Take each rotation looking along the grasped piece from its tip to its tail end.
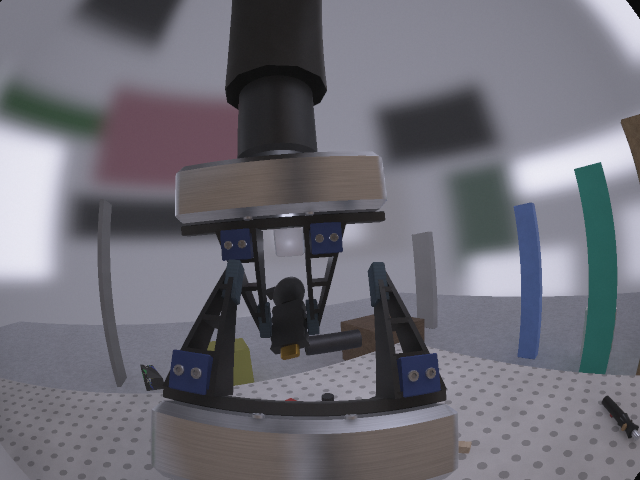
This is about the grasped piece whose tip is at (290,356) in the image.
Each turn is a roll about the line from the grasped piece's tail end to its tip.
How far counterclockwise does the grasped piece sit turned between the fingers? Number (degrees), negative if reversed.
18
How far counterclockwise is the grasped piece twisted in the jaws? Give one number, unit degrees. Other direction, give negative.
18
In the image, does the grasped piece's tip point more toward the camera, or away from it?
Toward
